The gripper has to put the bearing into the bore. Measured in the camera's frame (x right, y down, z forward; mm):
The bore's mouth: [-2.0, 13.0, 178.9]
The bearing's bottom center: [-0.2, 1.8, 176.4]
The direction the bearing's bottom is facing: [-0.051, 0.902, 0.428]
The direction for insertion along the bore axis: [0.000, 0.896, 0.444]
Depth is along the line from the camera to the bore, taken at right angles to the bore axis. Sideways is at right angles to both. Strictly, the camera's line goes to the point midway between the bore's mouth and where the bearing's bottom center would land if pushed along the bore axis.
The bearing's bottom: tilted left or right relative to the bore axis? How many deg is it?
2.9° left
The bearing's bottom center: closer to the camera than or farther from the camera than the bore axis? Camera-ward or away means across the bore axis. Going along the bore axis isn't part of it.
farther
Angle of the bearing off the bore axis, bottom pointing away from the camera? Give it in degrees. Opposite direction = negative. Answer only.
-1.0
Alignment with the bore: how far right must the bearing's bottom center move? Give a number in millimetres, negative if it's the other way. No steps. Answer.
-1.8
